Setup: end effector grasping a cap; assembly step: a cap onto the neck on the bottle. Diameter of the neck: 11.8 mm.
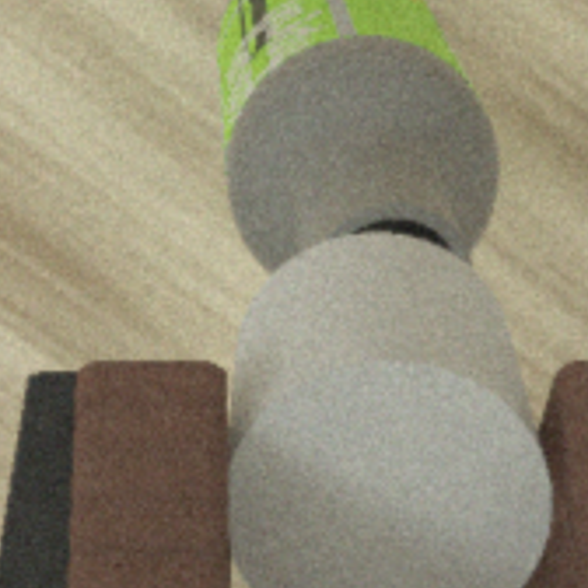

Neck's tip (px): [393, 280]
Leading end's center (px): [372, 361]
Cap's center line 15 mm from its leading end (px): [382, 468]
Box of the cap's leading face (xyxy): [235, 232, 511, 483]
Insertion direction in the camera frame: [0.00, -0.42, 0.91]
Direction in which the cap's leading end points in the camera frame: [0.06, -0.43, 0.90]
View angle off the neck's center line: 21.6 degrees
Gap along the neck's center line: 19.5 mm
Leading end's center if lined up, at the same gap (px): [424, 388]
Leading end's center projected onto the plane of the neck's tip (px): [347, 256]

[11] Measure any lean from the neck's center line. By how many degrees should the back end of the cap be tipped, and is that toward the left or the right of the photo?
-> 3.3°, toward the right.

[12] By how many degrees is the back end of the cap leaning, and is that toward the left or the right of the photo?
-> 3.3°, toward the left.
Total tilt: 3.3 degrees
